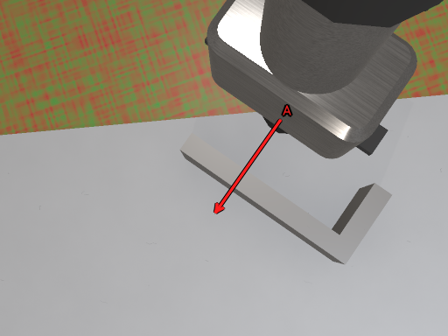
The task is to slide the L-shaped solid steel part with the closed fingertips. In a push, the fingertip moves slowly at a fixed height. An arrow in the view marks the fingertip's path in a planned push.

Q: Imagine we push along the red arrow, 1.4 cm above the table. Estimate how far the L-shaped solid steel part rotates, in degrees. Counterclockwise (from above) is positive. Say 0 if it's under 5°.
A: 32
